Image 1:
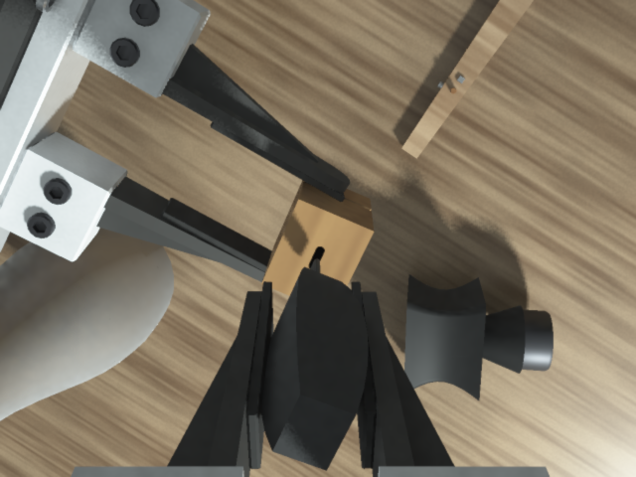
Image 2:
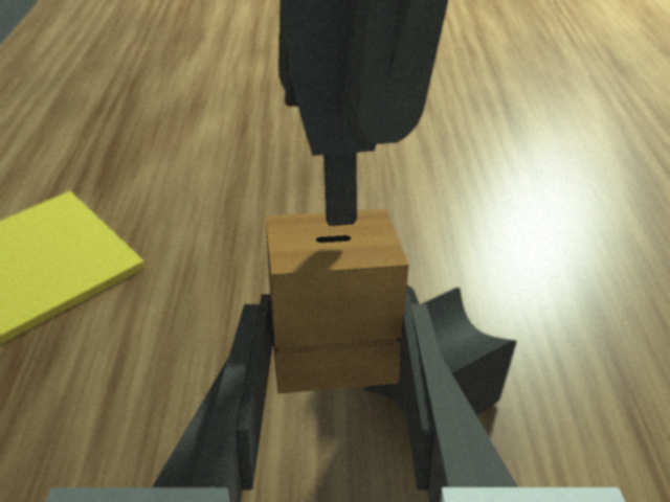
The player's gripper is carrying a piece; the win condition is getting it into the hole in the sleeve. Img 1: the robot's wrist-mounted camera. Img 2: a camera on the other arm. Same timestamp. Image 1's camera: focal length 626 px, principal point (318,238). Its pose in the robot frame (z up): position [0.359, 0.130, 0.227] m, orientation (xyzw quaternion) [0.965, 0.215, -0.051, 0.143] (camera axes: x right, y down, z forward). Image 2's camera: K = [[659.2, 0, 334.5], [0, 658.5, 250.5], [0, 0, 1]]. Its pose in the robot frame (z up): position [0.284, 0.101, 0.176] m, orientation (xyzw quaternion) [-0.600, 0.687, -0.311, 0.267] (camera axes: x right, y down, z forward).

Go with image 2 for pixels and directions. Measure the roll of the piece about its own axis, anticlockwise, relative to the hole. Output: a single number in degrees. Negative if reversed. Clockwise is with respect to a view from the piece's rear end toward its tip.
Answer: -0.1
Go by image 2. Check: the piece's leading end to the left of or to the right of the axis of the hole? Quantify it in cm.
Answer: right, 0.11 cm
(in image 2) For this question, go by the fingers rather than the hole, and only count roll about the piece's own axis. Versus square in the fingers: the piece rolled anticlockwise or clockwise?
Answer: clockwise
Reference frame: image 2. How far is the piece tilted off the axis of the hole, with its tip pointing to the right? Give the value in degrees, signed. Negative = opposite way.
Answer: 2.3
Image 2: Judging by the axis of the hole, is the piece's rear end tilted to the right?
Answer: no
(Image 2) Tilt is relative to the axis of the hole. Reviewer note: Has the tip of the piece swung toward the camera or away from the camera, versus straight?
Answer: The tip has swung 2.3° toward the camera.
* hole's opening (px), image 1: (316,258)
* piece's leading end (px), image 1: (313,268)
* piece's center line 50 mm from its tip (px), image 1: (313,430)
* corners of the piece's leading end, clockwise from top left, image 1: (315,258), (319,260), (311,277), (307,275)
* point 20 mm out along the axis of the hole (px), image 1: (310,303)
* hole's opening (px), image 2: (333,239)
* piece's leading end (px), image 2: (341,224)
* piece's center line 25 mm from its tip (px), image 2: (337,47)
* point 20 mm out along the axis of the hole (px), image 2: (335,108)
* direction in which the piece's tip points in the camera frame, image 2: [0.03, 0.85, 0.52]
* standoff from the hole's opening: 0.25 cm
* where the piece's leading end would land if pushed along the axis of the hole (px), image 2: (341,238)
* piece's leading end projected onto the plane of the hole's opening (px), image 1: (314,263)
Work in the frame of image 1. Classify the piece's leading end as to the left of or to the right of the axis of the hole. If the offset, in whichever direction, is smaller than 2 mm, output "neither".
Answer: neither
